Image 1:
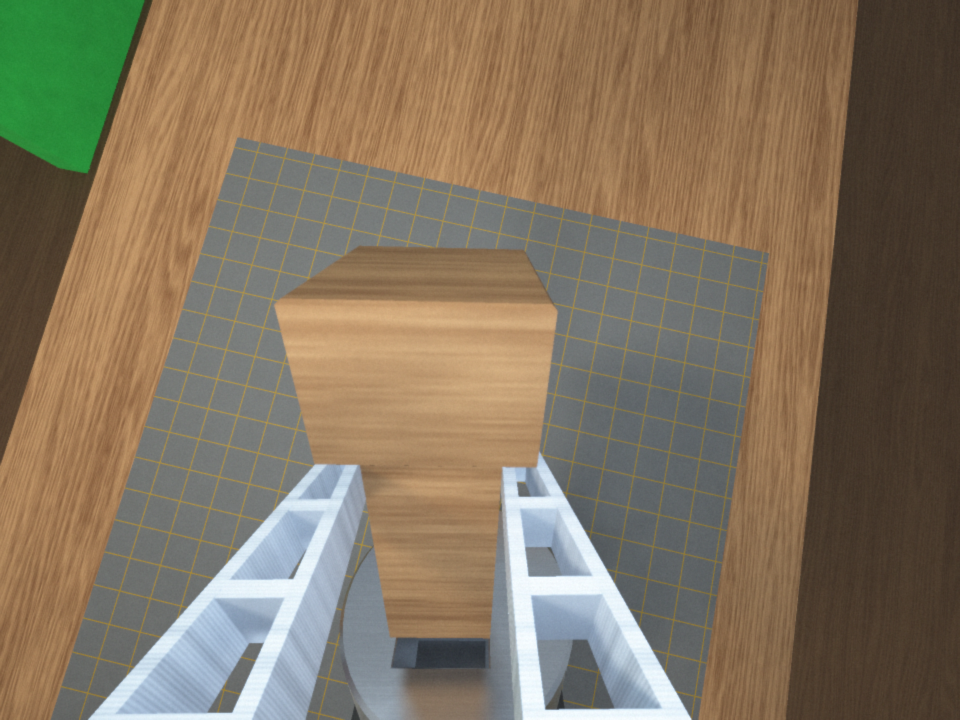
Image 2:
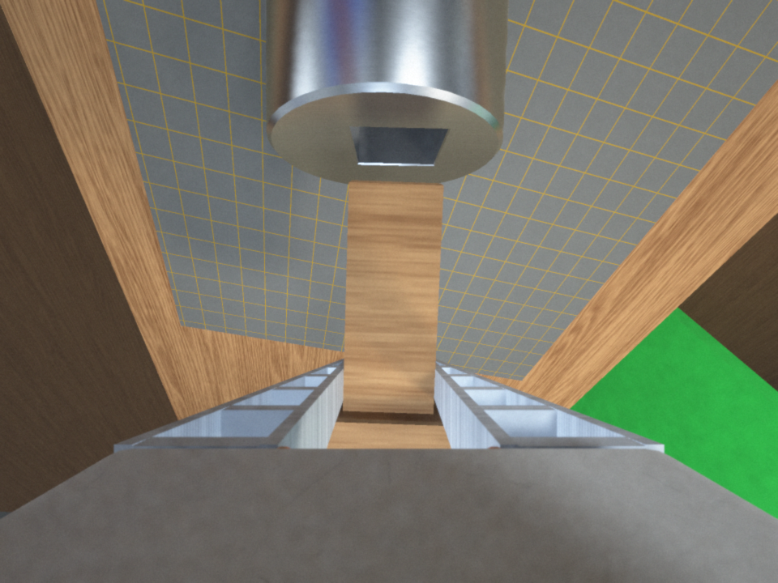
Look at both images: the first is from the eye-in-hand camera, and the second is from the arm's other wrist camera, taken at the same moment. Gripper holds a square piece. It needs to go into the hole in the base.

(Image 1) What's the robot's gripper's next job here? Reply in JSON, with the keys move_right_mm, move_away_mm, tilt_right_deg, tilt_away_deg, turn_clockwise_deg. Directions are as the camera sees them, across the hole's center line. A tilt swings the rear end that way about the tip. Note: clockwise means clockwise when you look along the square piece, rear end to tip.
{"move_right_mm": -0.5, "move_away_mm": 0.1, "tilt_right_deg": -1, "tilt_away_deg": 0, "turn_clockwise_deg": 0}

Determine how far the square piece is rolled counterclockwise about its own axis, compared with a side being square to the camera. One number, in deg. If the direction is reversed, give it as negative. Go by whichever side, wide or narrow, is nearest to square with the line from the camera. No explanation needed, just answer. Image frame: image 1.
-7
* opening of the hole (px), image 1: (444, 614)
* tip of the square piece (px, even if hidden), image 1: (444, 588)
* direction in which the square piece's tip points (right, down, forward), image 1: [-0.02, 0.88, 0.47]
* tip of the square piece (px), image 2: (395, 193)
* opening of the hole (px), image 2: (397, 149)
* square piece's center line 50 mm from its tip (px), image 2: (391, 297)
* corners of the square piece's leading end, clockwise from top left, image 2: (352, 180), (440, 183), (428, 204), (360, 201)
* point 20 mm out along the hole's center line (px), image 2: (396, 192)
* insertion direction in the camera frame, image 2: [0.02, -1.00, -0.06]
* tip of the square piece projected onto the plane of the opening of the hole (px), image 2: (396, 149)
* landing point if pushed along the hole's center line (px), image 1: (445, 614)
